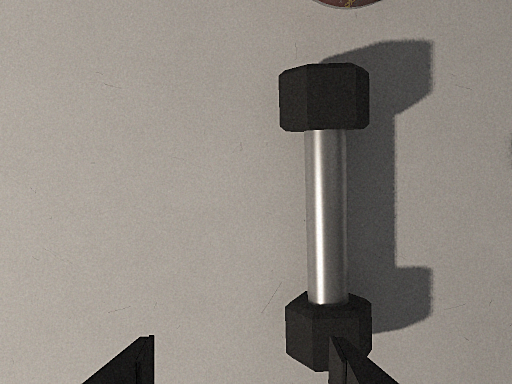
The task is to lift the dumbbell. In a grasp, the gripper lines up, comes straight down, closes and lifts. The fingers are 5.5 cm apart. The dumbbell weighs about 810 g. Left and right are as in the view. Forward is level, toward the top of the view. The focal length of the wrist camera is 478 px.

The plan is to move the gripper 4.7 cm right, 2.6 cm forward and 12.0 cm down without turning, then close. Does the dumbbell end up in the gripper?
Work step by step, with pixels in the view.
Open fingertips: (276, 220) and (374, 220)
Their height above the table: 3.2 cm
Way in: clear.
The fingers overlap it by 0.2 cm from their tips.
They meet a corner or a slope.
That's too steep for friction to hold.
Answer: No

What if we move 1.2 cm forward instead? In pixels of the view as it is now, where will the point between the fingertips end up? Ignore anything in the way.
(241, 323)

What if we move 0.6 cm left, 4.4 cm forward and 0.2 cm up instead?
(222, 223)
